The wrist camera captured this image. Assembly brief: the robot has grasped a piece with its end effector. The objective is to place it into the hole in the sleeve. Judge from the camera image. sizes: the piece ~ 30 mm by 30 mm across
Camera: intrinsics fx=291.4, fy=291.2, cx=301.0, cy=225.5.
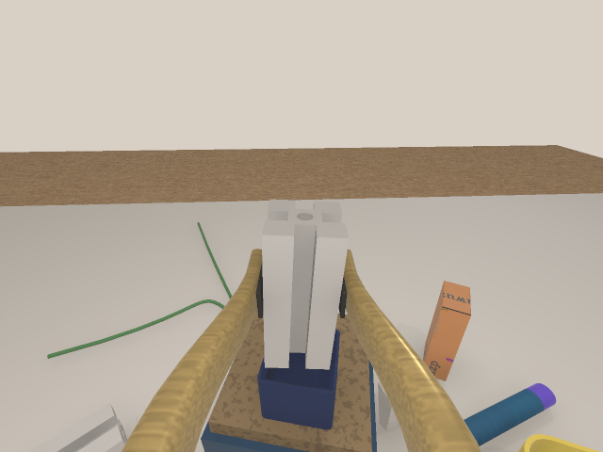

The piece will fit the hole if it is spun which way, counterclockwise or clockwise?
clockwise

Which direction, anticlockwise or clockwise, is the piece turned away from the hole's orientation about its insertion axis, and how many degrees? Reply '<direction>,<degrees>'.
anticlockwise,10

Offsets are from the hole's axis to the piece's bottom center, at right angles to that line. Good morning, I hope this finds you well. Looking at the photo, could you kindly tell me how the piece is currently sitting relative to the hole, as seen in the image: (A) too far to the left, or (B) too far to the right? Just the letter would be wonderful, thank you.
A

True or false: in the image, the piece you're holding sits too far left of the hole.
True

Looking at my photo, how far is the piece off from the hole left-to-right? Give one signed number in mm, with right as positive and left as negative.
-2.2 mm

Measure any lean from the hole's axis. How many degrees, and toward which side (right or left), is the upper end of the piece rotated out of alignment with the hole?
3° to the right
